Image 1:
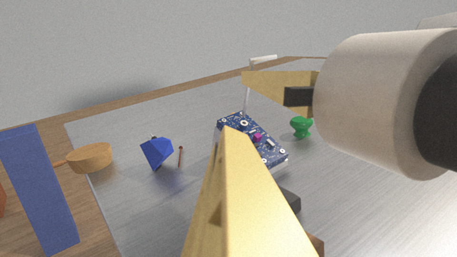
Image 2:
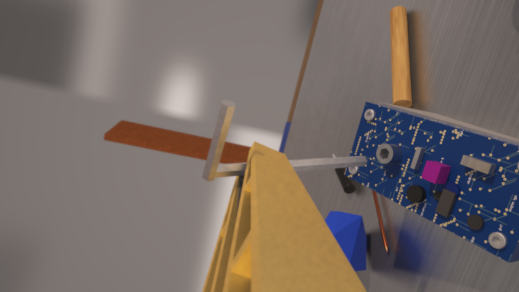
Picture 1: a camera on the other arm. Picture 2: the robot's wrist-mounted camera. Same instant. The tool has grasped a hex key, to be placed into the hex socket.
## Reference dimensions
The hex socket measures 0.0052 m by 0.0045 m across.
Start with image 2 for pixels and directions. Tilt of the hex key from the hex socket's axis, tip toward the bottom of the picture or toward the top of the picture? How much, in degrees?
Up, 5°
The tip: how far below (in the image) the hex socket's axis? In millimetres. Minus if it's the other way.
3.8
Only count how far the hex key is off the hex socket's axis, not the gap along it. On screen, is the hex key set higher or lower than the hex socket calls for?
lower
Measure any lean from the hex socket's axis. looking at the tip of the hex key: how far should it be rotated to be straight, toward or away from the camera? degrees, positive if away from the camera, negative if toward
+2°
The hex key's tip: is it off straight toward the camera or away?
Toward, by 2°.
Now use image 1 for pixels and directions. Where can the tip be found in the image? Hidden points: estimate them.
(243, 115)
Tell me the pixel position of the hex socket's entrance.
(244, 122)
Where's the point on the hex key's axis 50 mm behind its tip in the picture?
(249, 78)
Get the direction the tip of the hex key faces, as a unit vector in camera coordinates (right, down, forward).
[-0.07, 0.70, 0.71]
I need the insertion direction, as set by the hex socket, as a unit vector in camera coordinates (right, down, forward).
[-0.15, 0.73, 0.67]
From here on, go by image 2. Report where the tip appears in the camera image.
(363, 160)
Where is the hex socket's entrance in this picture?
(384, 153)
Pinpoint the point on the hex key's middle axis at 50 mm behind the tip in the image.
(264, 167)
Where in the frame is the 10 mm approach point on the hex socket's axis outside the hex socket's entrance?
(369, 152)
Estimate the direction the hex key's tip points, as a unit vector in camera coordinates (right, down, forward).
[0.84, -0.02, 0.54]
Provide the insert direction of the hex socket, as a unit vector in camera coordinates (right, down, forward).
[0.82, 0.07, 0.56]
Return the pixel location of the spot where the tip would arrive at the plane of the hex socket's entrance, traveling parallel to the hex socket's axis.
(381, 162)
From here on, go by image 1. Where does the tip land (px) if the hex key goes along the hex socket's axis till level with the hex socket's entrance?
(241, 124)
